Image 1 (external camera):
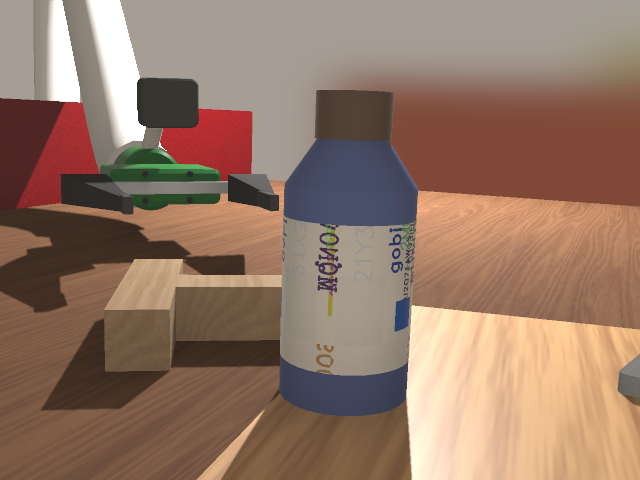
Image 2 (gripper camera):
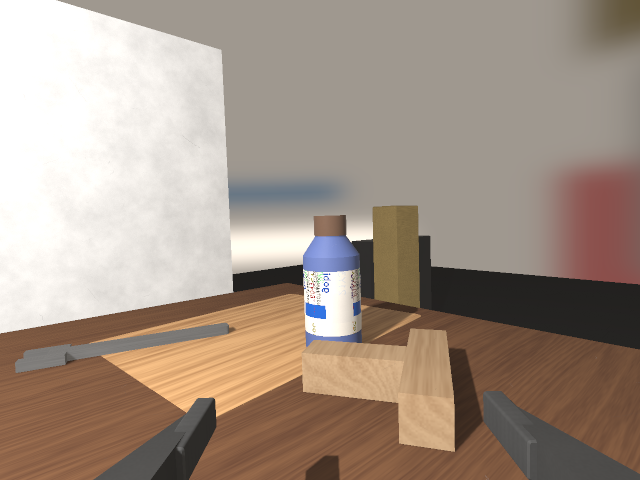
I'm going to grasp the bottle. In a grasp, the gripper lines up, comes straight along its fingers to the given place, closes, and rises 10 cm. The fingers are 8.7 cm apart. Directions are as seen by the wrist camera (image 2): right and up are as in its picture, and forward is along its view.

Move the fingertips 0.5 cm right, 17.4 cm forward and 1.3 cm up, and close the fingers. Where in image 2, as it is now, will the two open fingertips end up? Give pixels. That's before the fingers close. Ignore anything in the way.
[283, 293] and [391, 290]

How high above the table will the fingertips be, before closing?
5.1 cm

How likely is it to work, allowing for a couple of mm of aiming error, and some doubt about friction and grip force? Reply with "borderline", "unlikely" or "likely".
unlikely
